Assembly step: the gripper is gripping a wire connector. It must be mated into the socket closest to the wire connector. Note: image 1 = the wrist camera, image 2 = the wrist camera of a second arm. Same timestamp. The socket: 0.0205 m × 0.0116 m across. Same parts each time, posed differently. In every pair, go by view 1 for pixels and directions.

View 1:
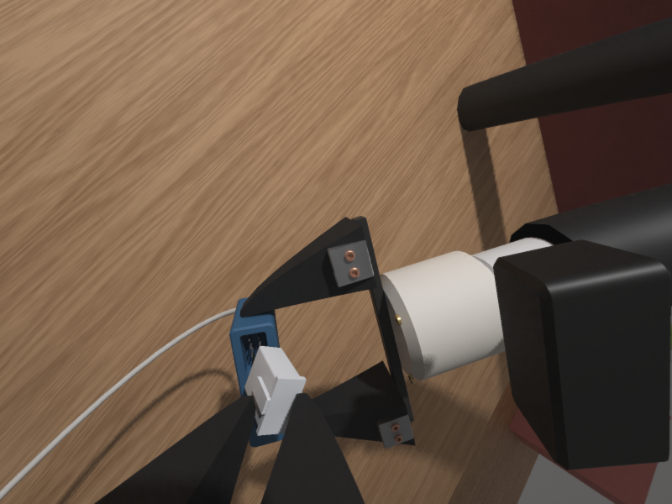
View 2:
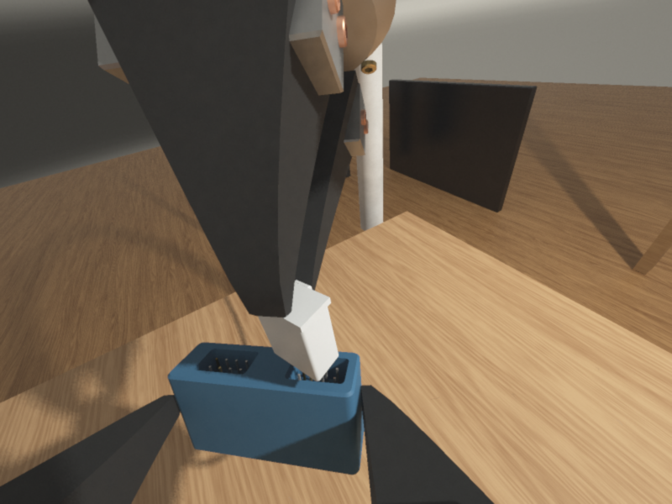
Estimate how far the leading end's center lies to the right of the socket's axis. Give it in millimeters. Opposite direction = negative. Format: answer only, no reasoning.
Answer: 3.6
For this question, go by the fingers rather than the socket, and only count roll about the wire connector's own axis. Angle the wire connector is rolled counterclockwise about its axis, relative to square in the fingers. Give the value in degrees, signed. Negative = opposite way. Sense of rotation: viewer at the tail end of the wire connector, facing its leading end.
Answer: -28
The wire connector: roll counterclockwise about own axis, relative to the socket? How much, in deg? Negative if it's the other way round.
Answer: -27
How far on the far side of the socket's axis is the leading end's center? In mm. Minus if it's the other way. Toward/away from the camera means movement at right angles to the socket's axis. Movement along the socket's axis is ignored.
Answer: 1.6
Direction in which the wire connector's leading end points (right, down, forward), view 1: [-0.50, -0.20, 0.84]
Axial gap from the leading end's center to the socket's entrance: 8.8 mm

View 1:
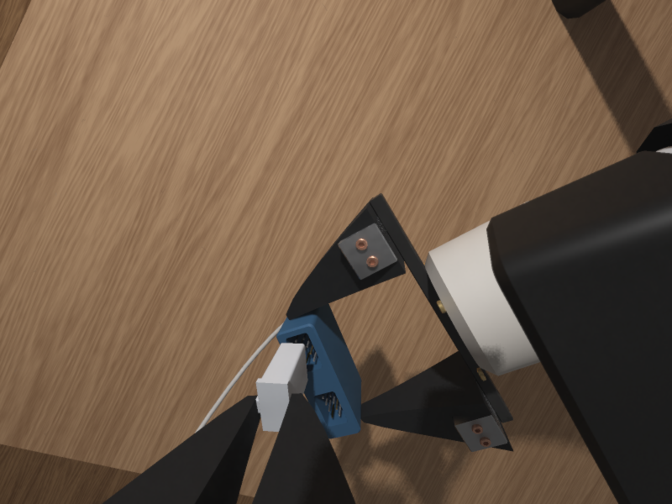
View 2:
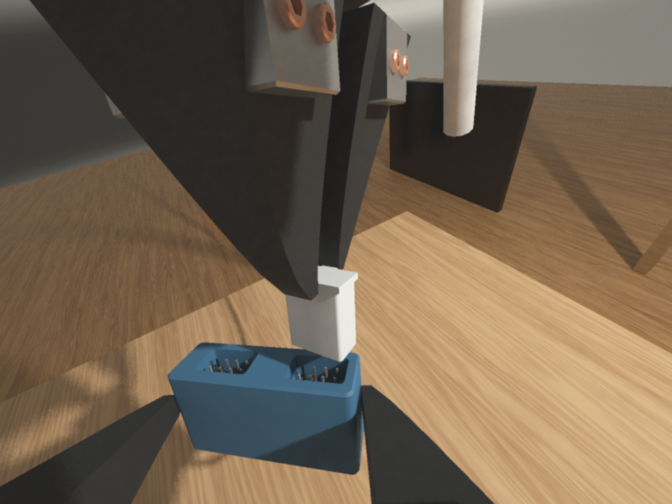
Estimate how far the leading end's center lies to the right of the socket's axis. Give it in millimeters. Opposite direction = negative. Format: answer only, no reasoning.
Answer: -2.8
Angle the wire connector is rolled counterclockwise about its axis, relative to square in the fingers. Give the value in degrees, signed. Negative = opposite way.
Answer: -2
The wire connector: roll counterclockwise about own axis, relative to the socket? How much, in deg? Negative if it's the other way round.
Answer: -19
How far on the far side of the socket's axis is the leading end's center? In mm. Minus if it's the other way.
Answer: -1.0
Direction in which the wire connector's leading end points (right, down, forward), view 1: [0.13, -0.27, 0.96]
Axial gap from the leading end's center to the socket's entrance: 9.3 mm
